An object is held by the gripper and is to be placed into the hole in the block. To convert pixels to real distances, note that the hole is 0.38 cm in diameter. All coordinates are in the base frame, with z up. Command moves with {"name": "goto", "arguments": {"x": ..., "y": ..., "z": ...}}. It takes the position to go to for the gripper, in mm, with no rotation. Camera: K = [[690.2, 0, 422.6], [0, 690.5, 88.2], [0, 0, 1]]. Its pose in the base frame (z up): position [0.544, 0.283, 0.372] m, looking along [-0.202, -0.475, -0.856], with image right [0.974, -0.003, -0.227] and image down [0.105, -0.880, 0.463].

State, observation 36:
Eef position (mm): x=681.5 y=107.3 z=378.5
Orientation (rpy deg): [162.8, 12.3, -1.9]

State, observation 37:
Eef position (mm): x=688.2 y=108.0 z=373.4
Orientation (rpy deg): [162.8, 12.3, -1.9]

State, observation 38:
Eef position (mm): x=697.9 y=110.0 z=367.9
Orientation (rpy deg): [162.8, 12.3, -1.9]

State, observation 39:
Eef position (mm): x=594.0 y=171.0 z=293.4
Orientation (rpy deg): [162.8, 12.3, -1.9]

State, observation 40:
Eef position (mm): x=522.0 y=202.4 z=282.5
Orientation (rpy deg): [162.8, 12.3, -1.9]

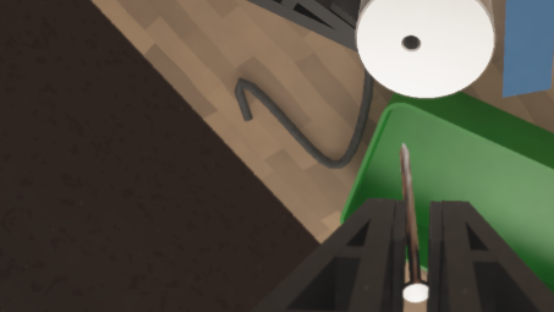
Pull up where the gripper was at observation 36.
x=681.5 y=107.3 z=378.5

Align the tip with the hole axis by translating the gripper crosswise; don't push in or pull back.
{"name": "goto", "arguments": {"x": 522.9, "y": 208.3, "z": 283.1}}

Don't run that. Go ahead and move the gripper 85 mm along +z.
{"name": "goto", "arguments": {"x": 522.0, "y": 202.4, "z": 367.5}}
